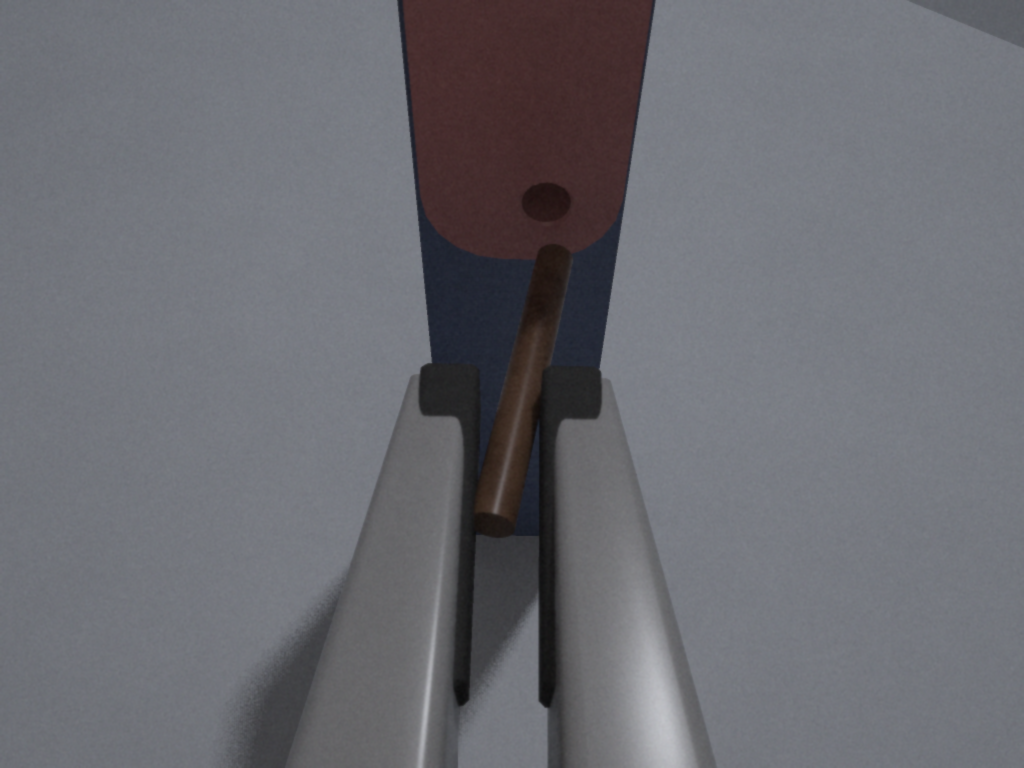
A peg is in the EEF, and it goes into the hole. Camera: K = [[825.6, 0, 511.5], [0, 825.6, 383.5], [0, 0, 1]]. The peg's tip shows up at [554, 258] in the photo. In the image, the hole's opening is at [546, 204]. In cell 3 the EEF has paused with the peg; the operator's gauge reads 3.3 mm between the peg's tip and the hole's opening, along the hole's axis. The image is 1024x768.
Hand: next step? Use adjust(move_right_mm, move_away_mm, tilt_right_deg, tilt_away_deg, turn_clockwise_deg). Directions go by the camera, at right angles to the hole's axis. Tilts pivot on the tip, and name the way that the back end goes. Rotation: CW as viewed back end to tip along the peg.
adjust(-0.9, -5.4, 10, 2, 0)
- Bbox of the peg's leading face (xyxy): [537, 244, 572, 272]
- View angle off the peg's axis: 41.7°
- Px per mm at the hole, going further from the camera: 6.8
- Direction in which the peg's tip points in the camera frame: [0.19, -0.75, 0.63]
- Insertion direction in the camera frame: [0.02, -0.78, 0.62]
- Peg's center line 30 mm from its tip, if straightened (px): [560, 470]
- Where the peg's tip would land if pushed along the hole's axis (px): [554, 239]
